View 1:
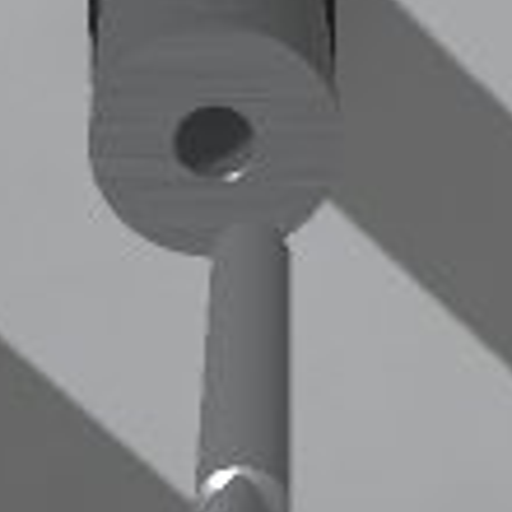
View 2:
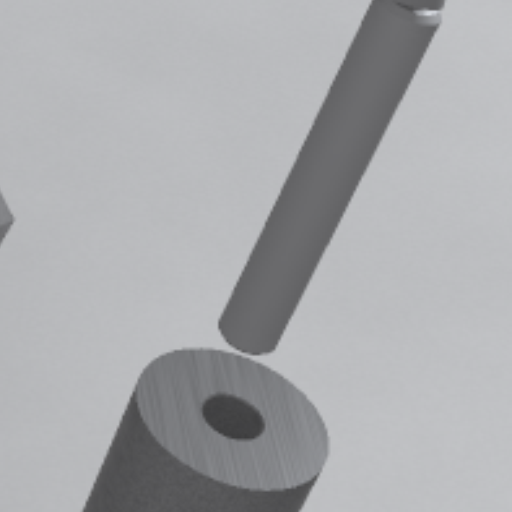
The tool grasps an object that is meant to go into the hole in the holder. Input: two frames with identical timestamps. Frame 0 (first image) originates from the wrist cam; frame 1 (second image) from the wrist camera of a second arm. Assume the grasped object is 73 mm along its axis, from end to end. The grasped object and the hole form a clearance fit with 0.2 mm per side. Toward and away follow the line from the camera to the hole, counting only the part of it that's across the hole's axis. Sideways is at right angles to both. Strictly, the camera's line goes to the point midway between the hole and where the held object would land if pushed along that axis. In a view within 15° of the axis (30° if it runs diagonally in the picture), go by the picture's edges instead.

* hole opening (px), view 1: [215, 143]
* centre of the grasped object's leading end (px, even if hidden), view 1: [251, 253]
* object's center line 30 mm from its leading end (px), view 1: [242, 487]
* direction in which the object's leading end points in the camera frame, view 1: [0.03, -0.32, 0.95]
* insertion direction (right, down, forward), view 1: [-0.01, -0.36, 0.93]
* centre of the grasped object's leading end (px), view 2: [245, 338]
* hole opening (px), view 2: [232, 416]
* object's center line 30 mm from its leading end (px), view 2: [394, 34]
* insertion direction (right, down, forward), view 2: [-0.22, 0.74, 0.64]
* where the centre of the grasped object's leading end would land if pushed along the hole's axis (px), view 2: [203, 429]
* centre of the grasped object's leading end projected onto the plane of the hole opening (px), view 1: [247, 183]
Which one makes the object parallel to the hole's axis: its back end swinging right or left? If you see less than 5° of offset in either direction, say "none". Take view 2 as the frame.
none
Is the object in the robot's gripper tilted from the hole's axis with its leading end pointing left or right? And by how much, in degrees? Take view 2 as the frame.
left, 1°
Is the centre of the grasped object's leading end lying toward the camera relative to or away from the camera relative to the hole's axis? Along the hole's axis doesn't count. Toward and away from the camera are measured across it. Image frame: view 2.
toward
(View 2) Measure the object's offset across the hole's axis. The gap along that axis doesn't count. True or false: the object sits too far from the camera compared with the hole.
False
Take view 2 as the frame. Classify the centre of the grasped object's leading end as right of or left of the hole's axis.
left
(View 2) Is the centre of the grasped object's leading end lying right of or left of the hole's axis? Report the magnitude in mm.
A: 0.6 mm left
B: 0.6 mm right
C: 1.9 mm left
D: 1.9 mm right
C
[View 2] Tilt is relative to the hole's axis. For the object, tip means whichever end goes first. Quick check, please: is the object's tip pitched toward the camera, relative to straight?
Yes
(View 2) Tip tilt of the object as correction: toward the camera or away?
As correction, the tip should be tilted 3° away from the camera.
